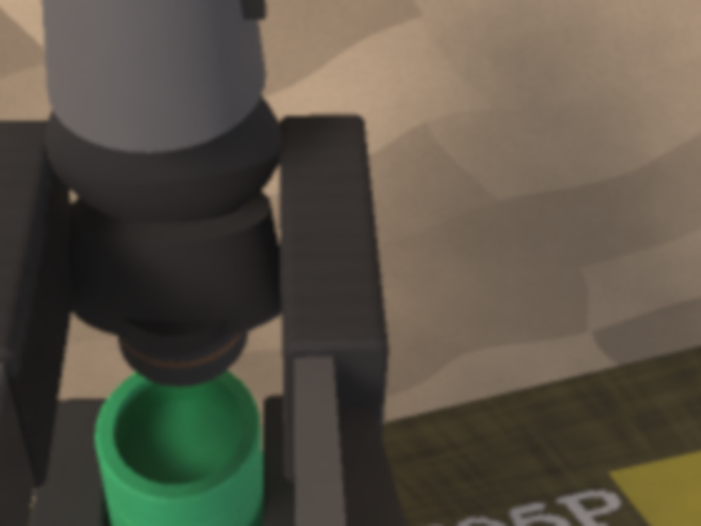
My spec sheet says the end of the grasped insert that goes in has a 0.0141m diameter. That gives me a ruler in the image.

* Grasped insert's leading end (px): [183, 334]
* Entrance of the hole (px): [178, 425]
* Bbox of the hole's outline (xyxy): [112, 370, 242, 484]
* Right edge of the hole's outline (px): [242, 415]
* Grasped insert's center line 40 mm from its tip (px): [154, 44]
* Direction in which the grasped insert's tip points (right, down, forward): [0.01, 0.77, 0.64]
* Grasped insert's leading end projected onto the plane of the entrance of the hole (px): [189, 389]
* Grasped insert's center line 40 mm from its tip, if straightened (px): [153, 44]
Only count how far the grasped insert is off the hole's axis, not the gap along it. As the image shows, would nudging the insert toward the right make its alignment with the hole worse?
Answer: Yes
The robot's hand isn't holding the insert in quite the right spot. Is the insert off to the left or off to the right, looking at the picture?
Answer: It's off to the right.
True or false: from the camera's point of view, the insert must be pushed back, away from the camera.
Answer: False
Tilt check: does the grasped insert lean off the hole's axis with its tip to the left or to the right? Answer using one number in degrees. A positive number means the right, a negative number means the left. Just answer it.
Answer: -0.1
